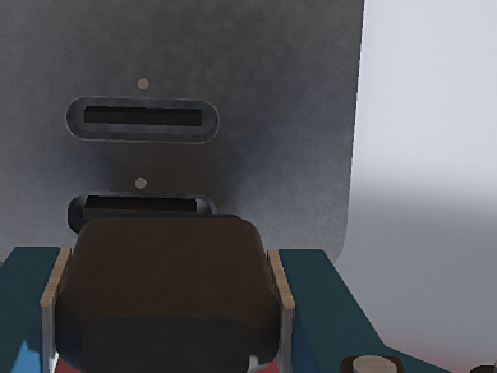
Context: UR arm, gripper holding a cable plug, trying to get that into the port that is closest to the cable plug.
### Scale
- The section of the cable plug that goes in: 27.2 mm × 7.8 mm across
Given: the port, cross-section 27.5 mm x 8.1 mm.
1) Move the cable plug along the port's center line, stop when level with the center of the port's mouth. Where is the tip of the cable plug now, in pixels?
(170, 217)

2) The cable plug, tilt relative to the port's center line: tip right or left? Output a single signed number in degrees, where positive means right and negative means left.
0

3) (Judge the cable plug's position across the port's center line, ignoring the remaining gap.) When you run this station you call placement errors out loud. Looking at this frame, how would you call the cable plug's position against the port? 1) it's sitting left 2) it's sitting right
2

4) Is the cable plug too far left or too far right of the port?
right

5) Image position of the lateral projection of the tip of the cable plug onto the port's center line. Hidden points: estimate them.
(137, 232)

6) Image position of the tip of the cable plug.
(170, 233)

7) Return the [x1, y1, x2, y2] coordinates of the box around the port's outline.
[67, 195, 211, 238]

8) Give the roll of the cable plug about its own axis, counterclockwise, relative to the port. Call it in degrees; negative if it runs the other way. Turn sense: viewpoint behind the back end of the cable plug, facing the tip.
1

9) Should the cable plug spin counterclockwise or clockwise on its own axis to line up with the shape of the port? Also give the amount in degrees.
1° clockwise

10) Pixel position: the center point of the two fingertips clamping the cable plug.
(169, 279)

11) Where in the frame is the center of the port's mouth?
(139, 217)

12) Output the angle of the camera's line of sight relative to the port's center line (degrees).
20
